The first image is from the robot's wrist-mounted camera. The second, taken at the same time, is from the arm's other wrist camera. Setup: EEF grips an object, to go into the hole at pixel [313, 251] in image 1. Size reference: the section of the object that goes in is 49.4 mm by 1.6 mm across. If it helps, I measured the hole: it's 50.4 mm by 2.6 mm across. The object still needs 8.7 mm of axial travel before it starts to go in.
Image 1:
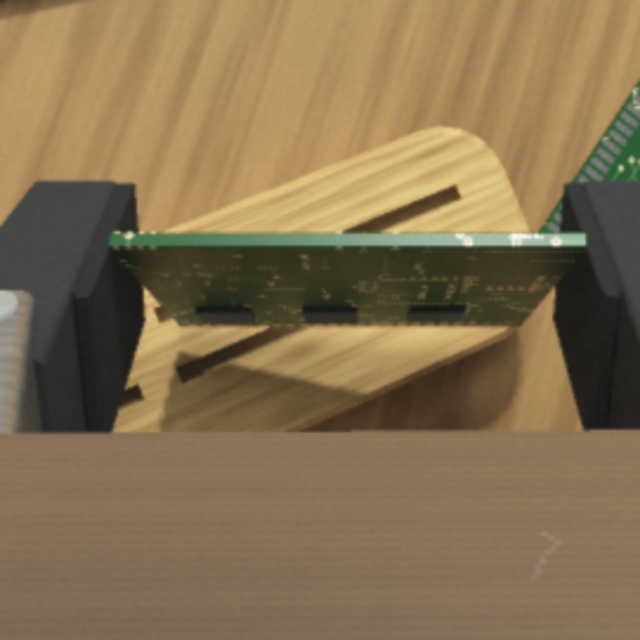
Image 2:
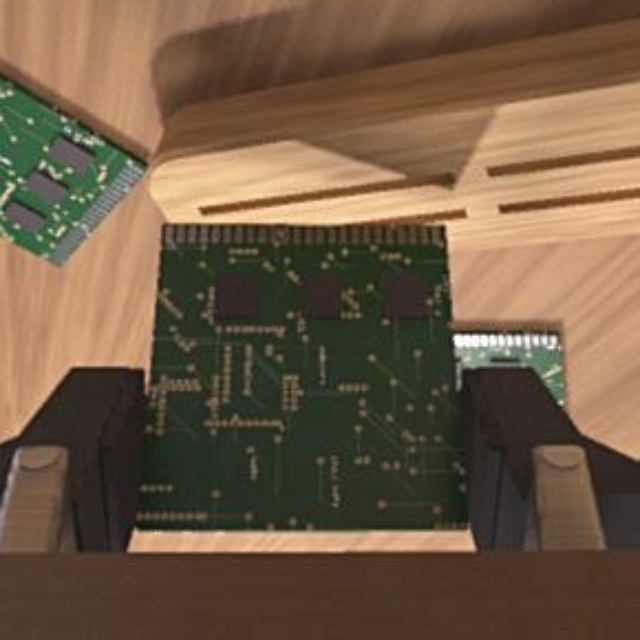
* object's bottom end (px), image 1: (351, 321)
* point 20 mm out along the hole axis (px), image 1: (334, 250)
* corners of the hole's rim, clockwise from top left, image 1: (153, 308), (456, 183), (462, 199), (159, 324)
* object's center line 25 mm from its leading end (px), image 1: (350, 289)
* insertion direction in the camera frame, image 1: [-0.21, 0.16, 0.97]
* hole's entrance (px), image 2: (336, 229)
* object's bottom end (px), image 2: (304, 225)
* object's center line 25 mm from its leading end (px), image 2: (304, 360)
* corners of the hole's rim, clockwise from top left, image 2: (218, 238), (465, 208), (468, 218), (223, 246)
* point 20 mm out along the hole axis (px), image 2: (317, 314)
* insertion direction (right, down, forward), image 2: [0.17, -0.79, 0.59]
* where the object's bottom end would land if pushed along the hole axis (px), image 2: (313, 189)
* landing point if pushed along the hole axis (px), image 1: (341, 318)
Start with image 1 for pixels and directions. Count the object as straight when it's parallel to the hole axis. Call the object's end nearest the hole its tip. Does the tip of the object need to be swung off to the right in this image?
No.
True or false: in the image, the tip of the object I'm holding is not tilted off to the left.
True
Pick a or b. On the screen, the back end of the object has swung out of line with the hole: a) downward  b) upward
b
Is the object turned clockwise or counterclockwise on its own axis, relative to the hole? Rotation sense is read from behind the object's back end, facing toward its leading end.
clockwise
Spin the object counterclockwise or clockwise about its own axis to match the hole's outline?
counterclockwise
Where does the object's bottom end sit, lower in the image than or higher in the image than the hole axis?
lower
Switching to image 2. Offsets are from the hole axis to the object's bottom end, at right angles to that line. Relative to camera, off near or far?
Near
